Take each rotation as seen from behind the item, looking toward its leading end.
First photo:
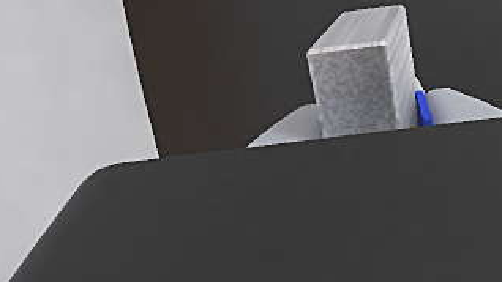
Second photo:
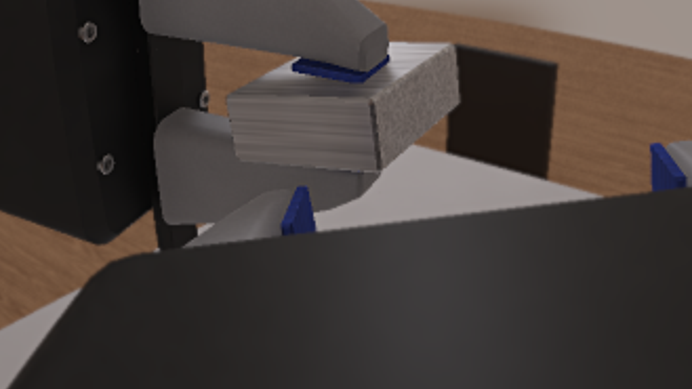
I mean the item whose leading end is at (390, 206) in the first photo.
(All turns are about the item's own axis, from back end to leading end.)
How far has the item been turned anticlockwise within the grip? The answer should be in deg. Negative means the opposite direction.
-10
